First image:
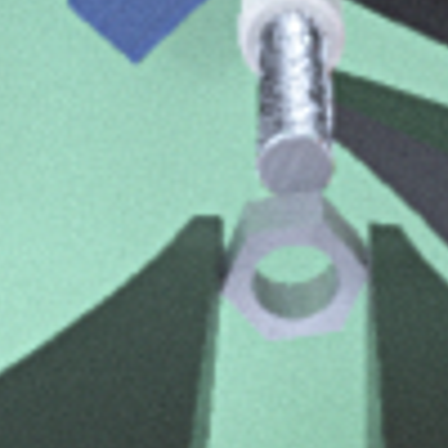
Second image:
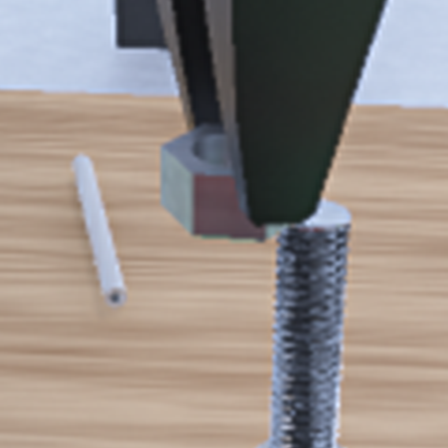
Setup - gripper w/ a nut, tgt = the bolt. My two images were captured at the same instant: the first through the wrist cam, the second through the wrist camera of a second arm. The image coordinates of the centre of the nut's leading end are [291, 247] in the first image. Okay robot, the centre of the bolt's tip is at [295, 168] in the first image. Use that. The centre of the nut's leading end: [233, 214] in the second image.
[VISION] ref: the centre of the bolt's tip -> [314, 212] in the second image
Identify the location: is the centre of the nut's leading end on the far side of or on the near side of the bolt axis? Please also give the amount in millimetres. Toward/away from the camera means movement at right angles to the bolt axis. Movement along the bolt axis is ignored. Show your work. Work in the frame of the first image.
The first image: leading end at [291, 247], bolt at [295, 168]
The second image: leading end at [233, 214], bolt at [314, 212]
Let g be the gap along the axis, d the offset away from the first image's camera, and s the offset to the right in the first image
s ≈ -0.4 mm
In the first image it looks 6.0 mm out along the axis: 0.48 g + 0.88 d = 6.0
In the second image it looks -0.5 mm out along the axis: 0.93 g - 0.14 d - 0.34 s = -0.5
Solving: g = 0.3 mm, d = 6.6 mm
Answer: Far side, 6.6 mm

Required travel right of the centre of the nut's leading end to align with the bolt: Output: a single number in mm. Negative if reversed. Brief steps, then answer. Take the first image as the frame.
Leading end at [291, 247], bolt at [295, 168]
Gap along the axis ≈ 0.4 mm
Pushed straight on, it lands at [291, 244]
Its miss has a component of 4.8 px left
Scale that way ≈ 13.2 px/mm
Offset = 4.8 / 13.2 = 0.4 mm
Answer: 0.4

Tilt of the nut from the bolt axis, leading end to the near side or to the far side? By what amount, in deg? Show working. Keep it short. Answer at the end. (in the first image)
If it were straight, the nut would be seen about 31° from end-on
It's seen about 31° from end-on
Its tail end leans 31 - 31 = 0°
Answer: 0 degrees

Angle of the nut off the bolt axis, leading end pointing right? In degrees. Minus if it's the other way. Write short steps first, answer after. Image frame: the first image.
Leading end at [291, 247]
10 mm back along its center line: [299, 319]
If it were straight, that would be at [293, 319]
The difference has a component of 6.0 px right
At about 13.91 px/mm, that's 6.0 / 13.91 = 0.4 mm
Its tail end leans asin(0.4 / 10) = 2° that way, so its leading end points left
Answer: -2
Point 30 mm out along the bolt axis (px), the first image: [300, 407]
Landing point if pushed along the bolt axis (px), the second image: [233, 218]
